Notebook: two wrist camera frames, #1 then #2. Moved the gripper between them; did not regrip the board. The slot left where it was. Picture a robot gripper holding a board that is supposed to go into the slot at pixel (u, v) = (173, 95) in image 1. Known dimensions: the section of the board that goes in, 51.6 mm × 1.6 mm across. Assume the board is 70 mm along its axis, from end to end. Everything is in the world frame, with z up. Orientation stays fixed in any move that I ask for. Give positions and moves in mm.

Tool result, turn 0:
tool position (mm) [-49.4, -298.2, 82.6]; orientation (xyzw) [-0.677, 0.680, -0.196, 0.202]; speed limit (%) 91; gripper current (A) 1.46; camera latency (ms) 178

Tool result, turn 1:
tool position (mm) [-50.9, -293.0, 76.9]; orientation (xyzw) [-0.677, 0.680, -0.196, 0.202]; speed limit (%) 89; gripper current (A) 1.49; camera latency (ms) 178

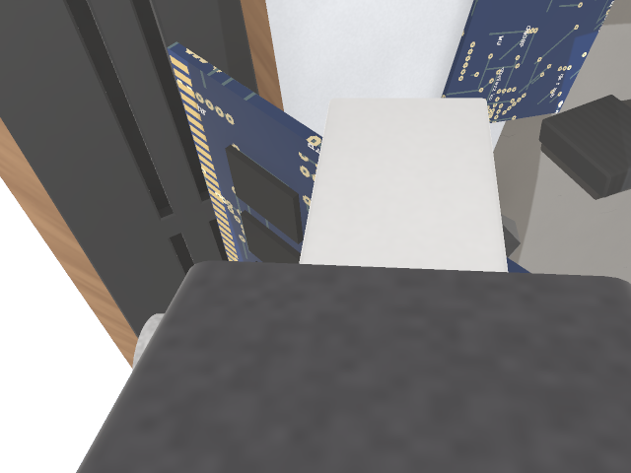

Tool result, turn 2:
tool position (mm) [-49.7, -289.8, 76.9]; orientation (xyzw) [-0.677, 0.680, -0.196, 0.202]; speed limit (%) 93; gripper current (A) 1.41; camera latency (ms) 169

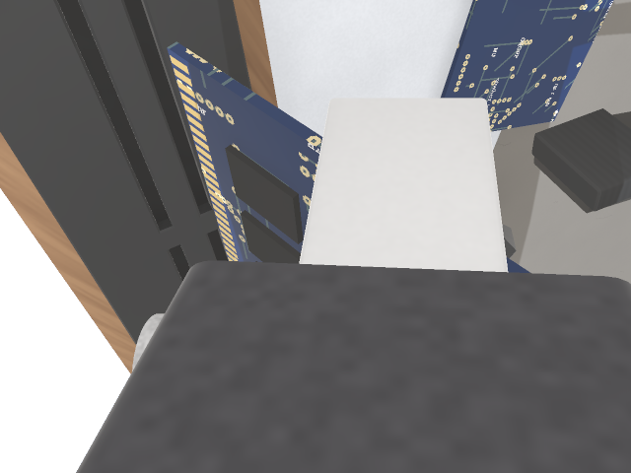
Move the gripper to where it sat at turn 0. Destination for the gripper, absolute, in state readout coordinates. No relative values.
[-49.4, -298.2, 82.6]
